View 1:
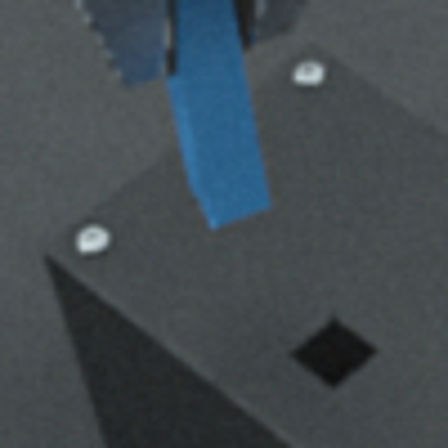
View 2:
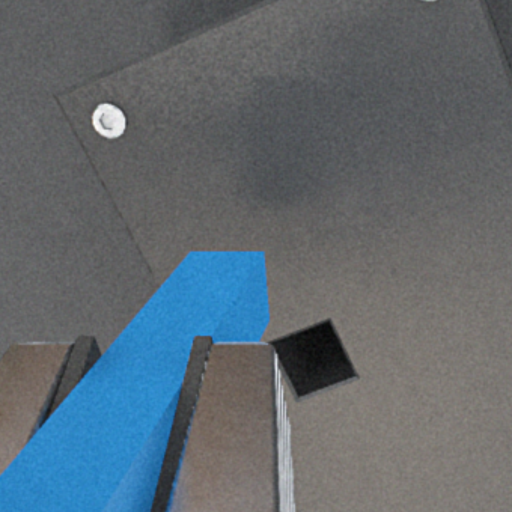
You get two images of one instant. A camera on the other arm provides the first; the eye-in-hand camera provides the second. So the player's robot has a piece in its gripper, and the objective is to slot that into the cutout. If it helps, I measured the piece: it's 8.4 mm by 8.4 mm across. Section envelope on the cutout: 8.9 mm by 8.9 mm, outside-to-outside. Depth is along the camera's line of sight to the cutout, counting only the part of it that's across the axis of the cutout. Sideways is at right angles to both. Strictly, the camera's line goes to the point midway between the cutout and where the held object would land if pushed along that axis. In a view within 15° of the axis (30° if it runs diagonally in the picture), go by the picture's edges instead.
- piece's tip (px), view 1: (230, 196)
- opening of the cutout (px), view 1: (333, 350)
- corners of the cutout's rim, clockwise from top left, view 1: (288, 352), (334, 314), (379, 348), (333, 386)
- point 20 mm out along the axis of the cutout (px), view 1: (318, 258)
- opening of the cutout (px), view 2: (313, 361)
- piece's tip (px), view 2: (230, 286)
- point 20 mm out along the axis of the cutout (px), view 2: (291, 423)
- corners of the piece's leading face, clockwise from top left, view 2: (190, 251), (264, 251), (269, 320), (198, 320)
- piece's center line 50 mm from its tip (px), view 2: (88, 503)
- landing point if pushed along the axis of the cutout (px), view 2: (259, 243)
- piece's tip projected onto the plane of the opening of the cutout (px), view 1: (248, 280)
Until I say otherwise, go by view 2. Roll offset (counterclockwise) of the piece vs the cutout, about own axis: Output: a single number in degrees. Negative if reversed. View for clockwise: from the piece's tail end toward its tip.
-22
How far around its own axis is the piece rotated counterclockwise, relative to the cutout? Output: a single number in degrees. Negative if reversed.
-22
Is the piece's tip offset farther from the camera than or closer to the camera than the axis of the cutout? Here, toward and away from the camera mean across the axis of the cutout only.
closer
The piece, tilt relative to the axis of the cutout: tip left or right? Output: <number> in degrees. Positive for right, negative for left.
0
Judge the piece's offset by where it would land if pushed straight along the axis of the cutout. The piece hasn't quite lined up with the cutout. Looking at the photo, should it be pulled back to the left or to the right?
It should be pulled back to the right.
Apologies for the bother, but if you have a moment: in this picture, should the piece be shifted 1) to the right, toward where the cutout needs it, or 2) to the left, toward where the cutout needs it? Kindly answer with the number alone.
1
